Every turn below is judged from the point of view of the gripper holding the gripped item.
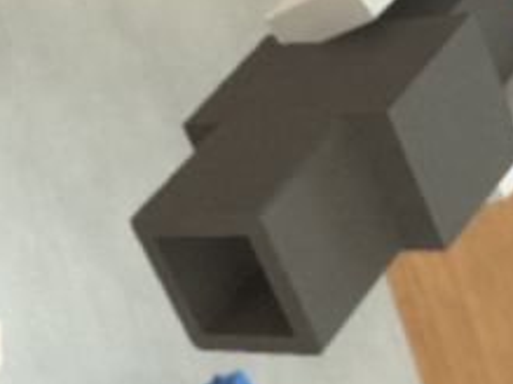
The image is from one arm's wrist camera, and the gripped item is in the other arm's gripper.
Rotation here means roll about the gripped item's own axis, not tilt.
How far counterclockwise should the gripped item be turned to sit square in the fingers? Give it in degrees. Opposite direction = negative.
-16
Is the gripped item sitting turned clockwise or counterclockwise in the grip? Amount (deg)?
Counterclockwise, 16°
